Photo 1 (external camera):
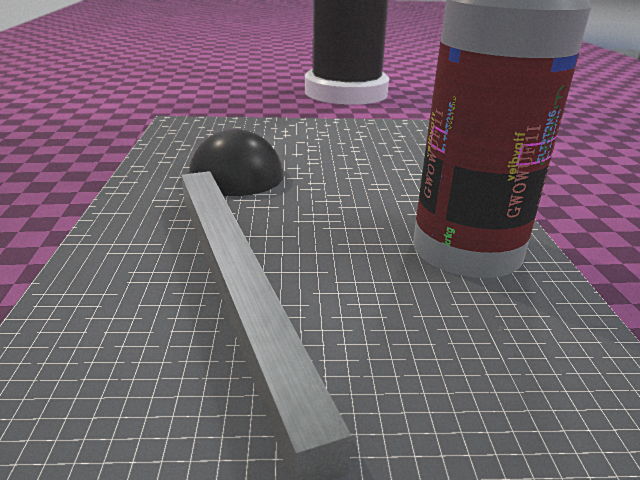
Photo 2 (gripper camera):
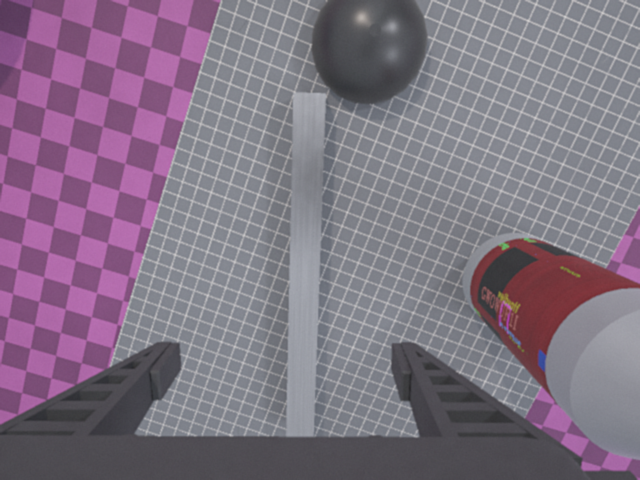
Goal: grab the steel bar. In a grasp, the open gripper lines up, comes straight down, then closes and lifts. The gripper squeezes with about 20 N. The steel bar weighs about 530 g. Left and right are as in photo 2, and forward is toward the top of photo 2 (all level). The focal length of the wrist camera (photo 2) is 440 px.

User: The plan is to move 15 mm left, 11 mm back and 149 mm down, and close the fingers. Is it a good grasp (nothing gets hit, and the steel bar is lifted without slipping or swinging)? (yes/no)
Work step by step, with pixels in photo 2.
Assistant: Open fingertips: (236, 255) and (327, 255)
Their height above the table: 14 mm
Way in: clear.
The fingers overlap it by 5 mm from their tips.
Width at the pads: 17 mm
Once gripped, the pads press on it head-on.
Weight: about 530 g
Center of mass: (304, 276), 14 mm horizontally from the middle of where it's gripped
The pads can hold that.
Answer: yes

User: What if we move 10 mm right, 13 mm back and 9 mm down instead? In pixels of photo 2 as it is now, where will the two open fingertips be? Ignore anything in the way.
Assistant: (227, 384) and (418, 384)
